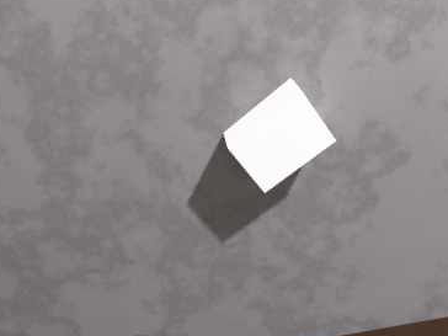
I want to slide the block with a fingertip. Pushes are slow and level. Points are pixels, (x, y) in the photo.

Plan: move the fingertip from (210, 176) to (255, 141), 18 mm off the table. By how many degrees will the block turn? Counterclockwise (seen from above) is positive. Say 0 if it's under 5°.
-16
